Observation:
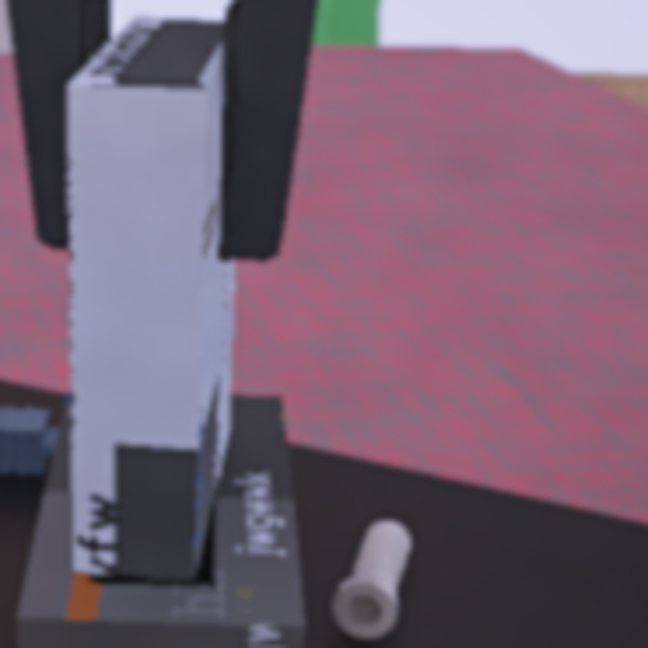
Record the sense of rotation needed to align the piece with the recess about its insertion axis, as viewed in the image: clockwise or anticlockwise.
anticlockwise
